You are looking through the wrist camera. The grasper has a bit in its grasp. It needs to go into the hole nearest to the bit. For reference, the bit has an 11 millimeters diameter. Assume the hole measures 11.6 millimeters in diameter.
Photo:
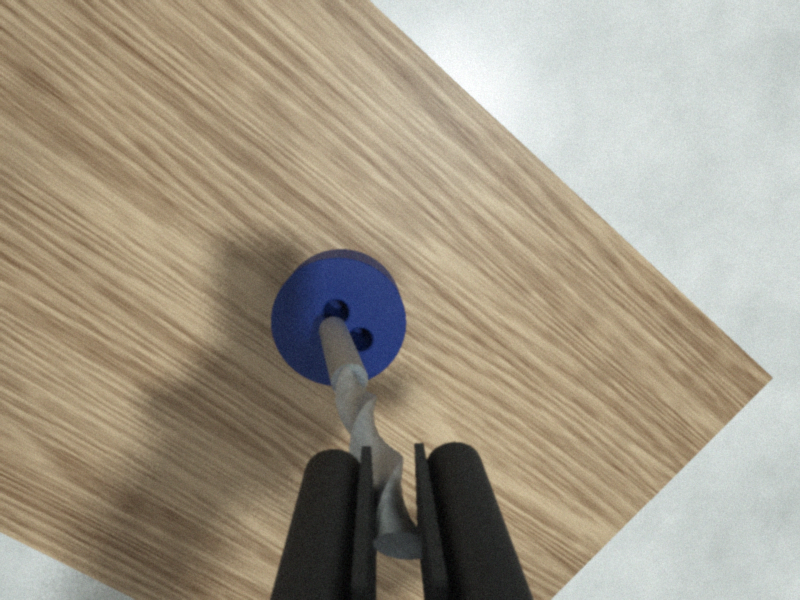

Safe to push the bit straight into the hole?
No. Tilt the bit's tail end 9.2° left, pivoting on its leading end. Then slide it straight in.
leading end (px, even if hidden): [332, 329]
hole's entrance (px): [336, 312]
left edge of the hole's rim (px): [323, 310]
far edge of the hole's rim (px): [333, 324]
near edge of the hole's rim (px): [338, 300]
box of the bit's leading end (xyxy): [321, 318, 343, 339]
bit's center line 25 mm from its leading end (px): [339, 351]
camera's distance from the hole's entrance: 20.4 cm
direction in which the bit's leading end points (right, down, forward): [-0.24, -0.24, 0.94]
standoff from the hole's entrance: 24.5 mm
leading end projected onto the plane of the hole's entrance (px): [336, 312]
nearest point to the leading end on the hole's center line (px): [332, 329]
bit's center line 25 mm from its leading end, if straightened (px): [327, 351]
